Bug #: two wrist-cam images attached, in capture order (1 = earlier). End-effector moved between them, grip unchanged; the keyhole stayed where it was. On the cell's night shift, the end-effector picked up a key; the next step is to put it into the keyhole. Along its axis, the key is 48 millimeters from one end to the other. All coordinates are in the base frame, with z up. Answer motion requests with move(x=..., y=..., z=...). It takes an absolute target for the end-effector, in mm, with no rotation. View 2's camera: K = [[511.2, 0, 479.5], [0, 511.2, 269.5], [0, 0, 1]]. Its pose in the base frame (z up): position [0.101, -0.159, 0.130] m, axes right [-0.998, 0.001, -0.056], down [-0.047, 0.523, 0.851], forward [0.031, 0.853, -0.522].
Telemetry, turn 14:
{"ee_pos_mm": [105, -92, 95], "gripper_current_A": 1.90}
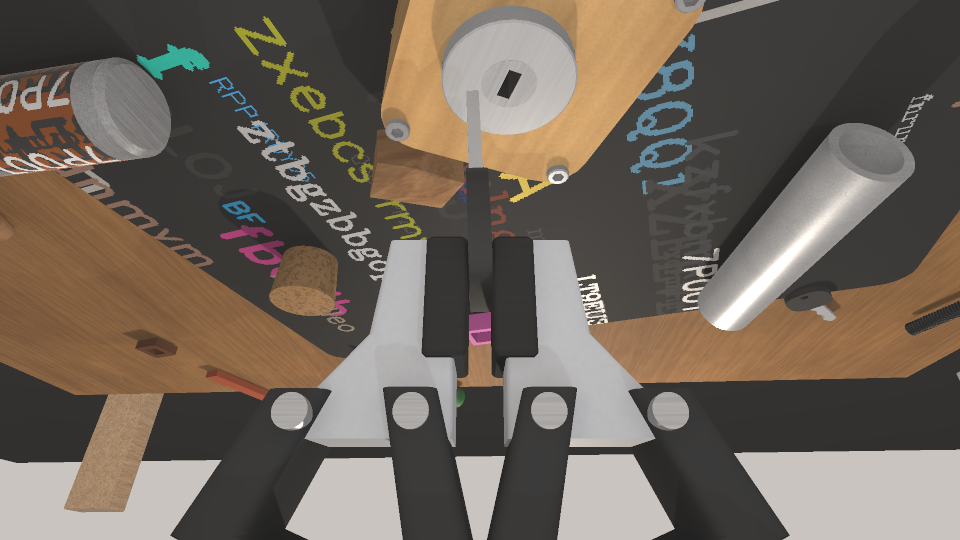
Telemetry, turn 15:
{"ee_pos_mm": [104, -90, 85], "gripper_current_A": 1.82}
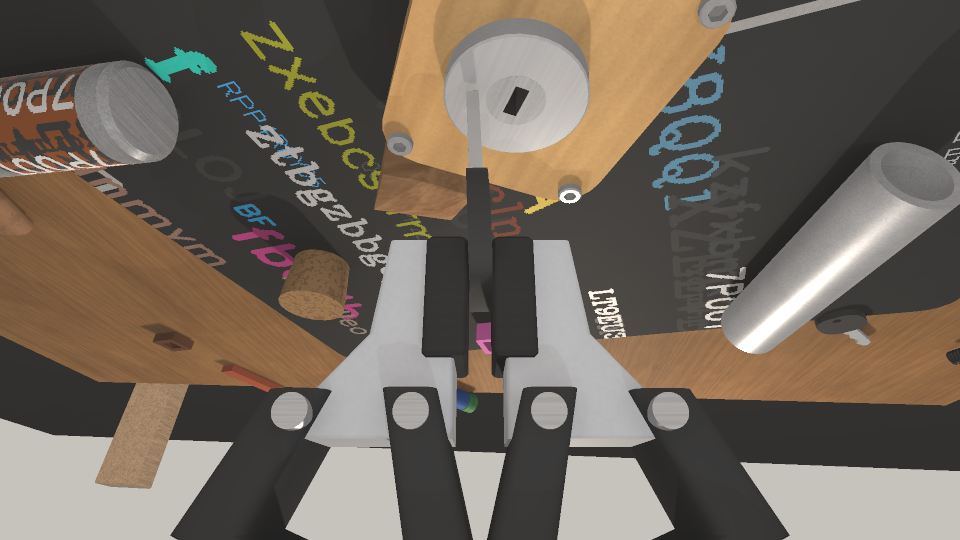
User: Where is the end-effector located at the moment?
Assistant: [104, -90, 85]
